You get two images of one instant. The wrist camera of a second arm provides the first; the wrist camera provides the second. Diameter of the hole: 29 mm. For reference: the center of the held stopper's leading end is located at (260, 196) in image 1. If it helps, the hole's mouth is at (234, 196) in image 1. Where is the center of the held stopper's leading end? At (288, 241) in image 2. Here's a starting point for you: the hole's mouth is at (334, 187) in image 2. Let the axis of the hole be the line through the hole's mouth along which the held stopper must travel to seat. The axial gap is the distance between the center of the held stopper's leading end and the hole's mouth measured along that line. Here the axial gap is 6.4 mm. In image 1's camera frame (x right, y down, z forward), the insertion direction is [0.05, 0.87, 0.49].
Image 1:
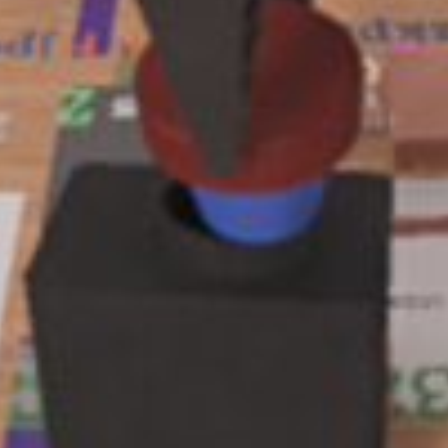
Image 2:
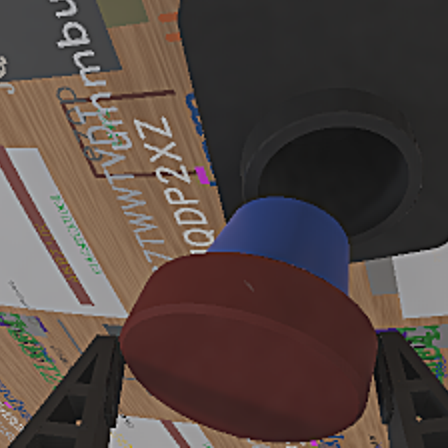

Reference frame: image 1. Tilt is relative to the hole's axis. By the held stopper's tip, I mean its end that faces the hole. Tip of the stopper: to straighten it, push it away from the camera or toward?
Toward
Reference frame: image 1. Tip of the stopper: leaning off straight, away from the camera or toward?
Away
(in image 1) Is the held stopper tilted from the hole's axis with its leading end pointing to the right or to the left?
Right
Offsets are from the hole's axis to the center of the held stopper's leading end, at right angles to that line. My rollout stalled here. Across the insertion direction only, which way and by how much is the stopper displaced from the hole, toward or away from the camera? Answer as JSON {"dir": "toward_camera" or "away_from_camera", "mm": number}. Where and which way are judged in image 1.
{"dir": "toward_camera", "mm": 11}
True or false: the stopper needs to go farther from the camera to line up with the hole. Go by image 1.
True
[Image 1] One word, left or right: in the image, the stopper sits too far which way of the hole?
right
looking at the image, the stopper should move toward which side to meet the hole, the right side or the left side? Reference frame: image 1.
the left side
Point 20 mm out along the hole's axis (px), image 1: (231, 107)
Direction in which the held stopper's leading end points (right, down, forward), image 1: [0.11, 0.69, 0.71]
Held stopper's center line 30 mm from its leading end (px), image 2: (243, 370)
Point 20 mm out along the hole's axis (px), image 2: (347, 264)
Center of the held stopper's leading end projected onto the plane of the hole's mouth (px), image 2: (286, 218)
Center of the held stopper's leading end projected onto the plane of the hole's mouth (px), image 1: (261, 224)
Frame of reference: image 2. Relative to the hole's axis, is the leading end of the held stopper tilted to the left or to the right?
Right
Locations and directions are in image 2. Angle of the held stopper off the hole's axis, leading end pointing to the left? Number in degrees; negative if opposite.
-17
